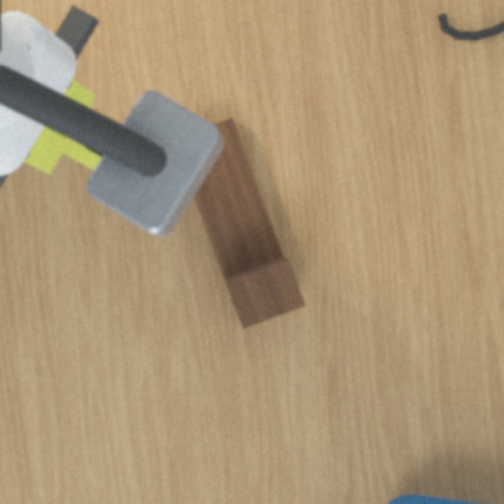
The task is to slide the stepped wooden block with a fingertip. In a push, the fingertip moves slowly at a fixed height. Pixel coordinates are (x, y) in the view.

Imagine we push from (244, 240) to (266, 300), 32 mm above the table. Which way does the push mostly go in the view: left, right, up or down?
down

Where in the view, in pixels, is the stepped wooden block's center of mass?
(246, 246)

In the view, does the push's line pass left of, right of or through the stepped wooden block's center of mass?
Through it

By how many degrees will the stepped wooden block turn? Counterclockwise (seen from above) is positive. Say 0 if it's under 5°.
0
